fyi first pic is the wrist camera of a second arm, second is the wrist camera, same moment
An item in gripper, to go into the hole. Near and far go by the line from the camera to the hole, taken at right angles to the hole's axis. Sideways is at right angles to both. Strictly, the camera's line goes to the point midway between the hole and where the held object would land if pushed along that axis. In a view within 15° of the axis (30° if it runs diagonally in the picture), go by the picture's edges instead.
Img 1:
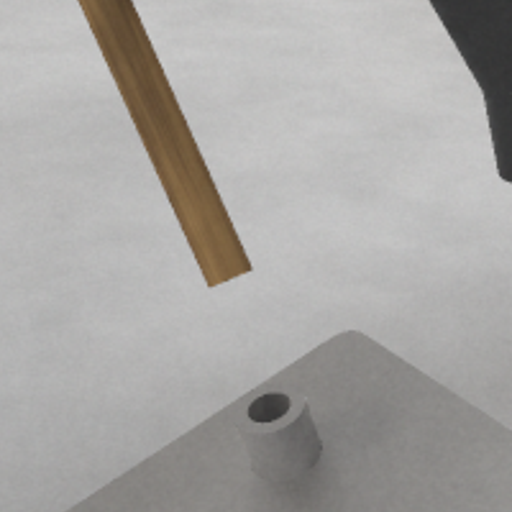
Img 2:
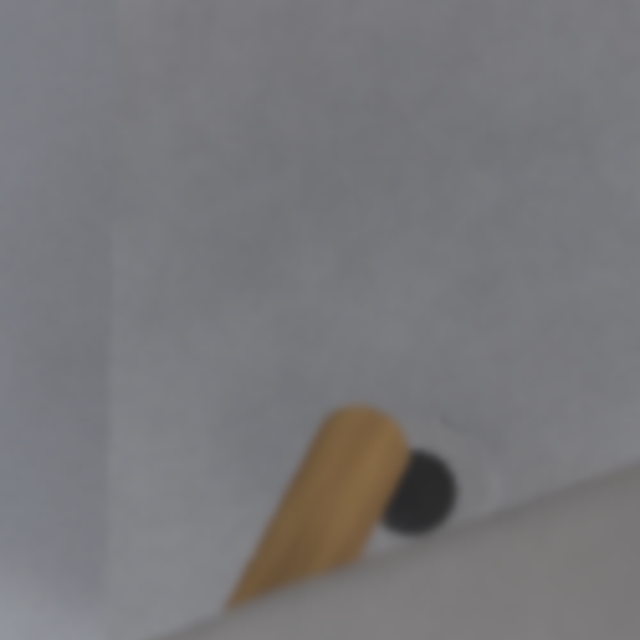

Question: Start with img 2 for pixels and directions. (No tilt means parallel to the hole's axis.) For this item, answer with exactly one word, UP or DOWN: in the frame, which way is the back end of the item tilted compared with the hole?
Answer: DOWN
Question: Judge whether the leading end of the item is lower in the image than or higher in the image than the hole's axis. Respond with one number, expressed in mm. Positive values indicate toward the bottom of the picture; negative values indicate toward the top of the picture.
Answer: -3
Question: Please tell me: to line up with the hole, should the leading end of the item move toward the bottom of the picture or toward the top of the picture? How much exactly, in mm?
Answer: Down, 3 mm
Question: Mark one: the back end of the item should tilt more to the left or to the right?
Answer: right
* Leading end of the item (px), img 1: [231, 278]
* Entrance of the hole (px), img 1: [269, 407]
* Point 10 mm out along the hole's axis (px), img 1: [245, 344]
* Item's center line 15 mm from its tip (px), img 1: [172, 148]
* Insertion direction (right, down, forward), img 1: [0.14, 0.78, 0.62]
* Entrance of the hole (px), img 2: [412, 493]
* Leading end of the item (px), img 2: [362, 445]
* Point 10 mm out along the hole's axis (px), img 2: [389, 493]
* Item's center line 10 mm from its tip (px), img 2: [307, 553]
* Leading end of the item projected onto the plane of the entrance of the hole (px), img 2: [412, 450]
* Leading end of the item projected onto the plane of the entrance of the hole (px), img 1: [281, 416]
